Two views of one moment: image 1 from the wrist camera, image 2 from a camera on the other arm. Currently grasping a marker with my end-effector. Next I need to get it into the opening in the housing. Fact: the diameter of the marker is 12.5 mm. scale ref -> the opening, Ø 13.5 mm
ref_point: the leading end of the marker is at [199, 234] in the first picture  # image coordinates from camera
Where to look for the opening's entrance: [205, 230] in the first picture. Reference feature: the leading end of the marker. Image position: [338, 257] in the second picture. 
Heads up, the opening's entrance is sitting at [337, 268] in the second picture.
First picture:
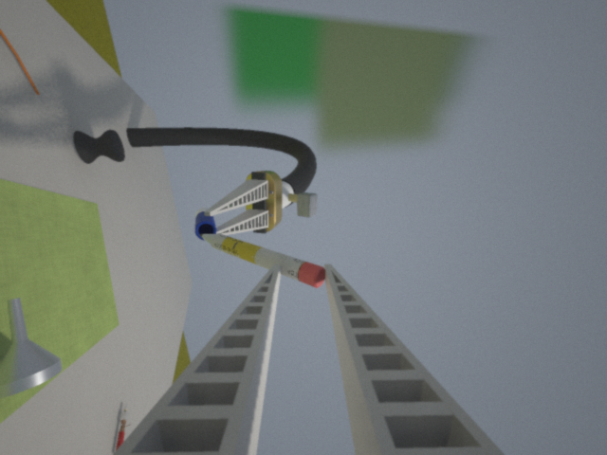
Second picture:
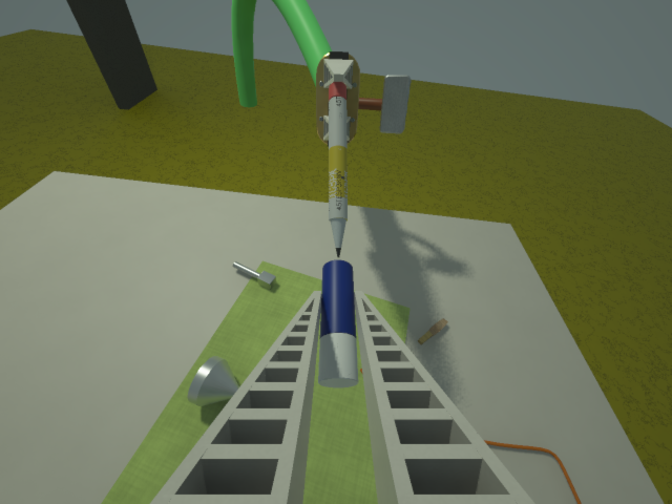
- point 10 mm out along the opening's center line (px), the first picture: [206, 234]
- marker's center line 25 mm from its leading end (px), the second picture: [338, 219]
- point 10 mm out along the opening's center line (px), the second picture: [337, 255]
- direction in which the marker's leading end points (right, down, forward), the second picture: [0.00, 0.99, -0.13]
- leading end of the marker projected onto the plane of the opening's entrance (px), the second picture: [338, 273]
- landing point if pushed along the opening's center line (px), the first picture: [199, 230]
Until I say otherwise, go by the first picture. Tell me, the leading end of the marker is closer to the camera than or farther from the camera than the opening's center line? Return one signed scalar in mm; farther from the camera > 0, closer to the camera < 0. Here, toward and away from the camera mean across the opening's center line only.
-0.4
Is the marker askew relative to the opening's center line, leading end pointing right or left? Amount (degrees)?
31° left
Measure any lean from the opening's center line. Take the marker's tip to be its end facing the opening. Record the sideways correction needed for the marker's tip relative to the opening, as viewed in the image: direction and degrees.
Right, 31°
